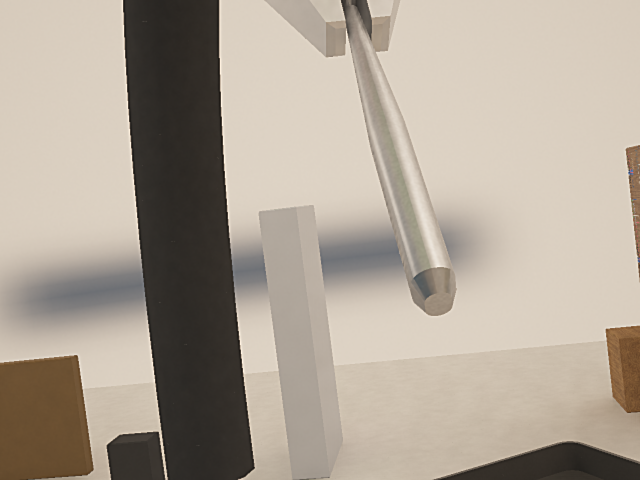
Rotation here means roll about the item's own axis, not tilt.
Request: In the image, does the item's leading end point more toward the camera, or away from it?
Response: Toward
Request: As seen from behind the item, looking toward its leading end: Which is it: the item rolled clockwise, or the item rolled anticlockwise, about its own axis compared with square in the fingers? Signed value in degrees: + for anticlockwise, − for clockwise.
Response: -10
